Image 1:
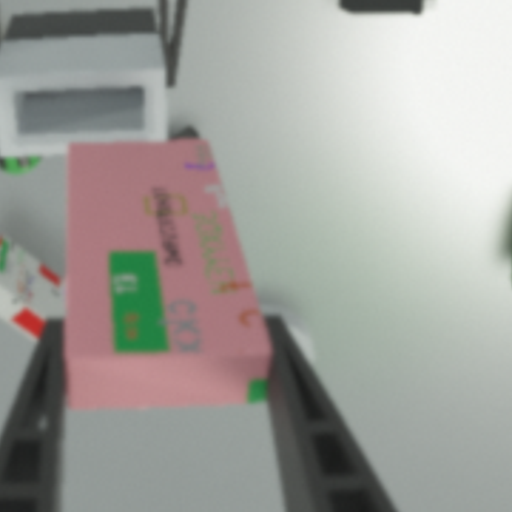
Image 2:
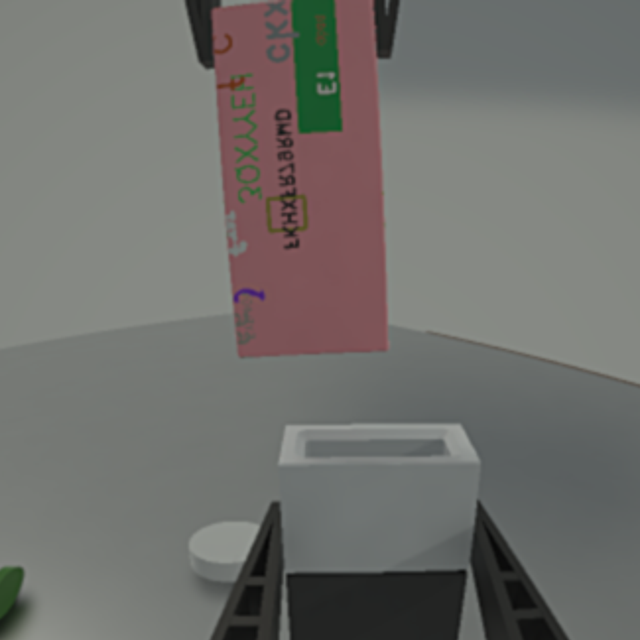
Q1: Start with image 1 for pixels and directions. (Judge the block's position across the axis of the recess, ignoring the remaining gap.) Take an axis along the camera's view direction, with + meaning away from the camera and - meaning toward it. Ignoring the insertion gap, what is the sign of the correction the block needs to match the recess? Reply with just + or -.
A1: -
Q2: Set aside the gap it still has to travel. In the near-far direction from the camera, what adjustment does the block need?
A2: Move it nearer the camera.
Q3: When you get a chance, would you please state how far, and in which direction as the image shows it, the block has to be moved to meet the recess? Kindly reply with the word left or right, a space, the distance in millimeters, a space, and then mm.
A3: left 14.1 mm
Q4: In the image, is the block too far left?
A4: No
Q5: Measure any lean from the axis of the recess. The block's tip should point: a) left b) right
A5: b
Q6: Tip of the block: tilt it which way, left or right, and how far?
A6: 2° to the right
